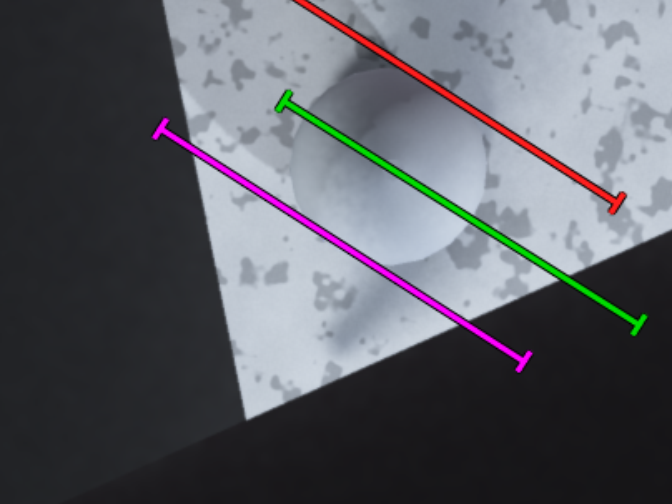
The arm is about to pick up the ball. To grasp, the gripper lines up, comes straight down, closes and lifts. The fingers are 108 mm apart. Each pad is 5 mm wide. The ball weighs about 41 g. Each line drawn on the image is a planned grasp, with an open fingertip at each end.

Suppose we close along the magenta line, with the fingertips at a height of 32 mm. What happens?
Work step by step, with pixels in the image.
Open fingertips: (160, 128) and (523, 361)
Way in: clear.
The fingers overlap it by 8 mm from their tips.
They meet a corner or a slope.
That's too steep for friction to hold.
Answer: It slips out as the fingers close.
